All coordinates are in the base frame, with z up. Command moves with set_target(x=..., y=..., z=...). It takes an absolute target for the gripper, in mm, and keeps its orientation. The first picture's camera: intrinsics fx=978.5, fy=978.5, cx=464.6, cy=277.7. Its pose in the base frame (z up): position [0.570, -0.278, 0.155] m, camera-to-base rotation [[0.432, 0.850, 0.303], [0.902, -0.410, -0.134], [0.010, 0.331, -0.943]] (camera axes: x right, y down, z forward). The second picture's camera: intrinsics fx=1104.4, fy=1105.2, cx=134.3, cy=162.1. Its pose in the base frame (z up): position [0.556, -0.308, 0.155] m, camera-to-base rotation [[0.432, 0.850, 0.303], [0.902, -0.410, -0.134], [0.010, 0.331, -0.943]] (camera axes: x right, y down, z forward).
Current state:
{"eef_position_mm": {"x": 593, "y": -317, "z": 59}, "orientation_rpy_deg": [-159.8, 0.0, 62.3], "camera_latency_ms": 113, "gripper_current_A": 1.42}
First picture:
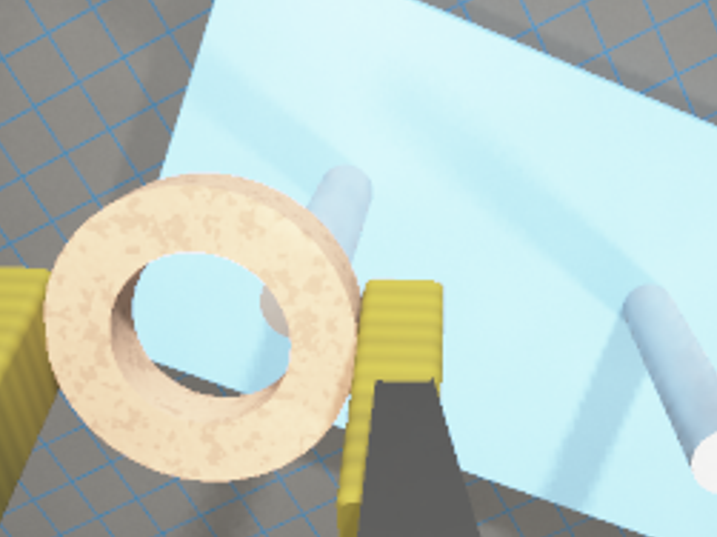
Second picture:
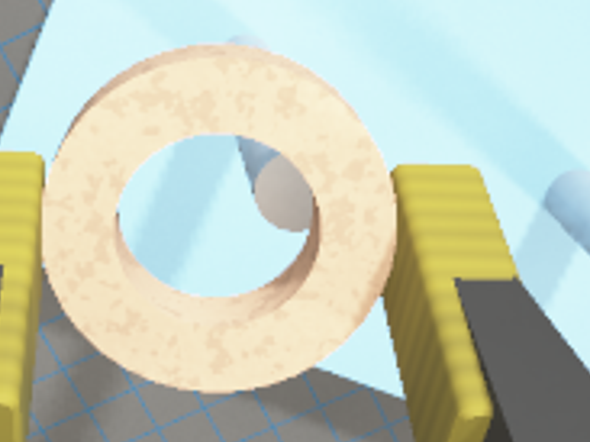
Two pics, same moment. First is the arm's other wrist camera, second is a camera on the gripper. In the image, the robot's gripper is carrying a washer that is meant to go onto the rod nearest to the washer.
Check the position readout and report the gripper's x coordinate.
593 mm
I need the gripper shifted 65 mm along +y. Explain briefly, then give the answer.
Now at {"x": 593, "y": -317, "z": 59}
Move by {"x": 0, "y": 65, "z": 0}
x: 593 + 0 = 593
y: -317 + 65 = -252
z: 59 + 0 = 59
=> set_target(x=593, y=-252, z=59)
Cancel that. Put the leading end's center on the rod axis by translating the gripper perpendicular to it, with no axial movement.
set_target(x=596, y=-309, z=59)
